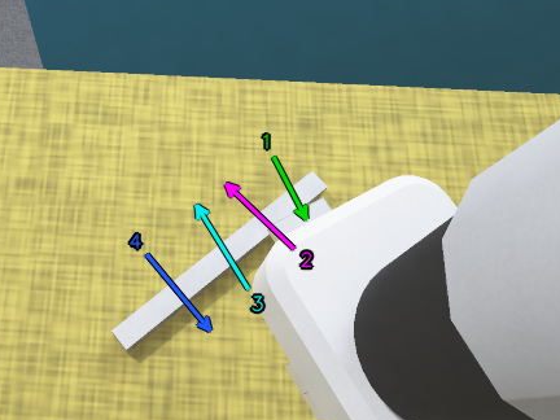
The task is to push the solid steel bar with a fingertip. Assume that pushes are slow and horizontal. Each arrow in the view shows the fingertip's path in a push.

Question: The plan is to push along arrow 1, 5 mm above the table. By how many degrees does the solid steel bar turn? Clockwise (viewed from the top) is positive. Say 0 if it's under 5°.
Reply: 17

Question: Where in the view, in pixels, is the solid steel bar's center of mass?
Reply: (222, 259)

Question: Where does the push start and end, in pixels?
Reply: From (274, 158) to (305, 217)
